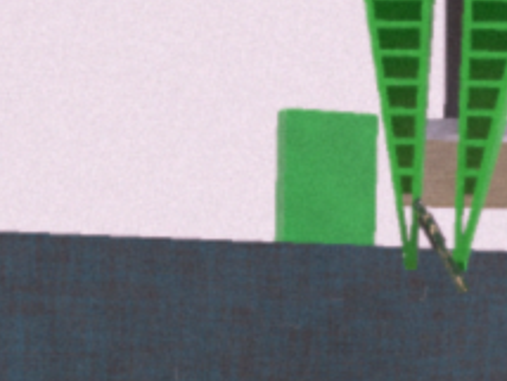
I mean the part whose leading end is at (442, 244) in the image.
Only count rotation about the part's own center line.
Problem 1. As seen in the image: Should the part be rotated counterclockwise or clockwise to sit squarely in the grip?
Clockwise
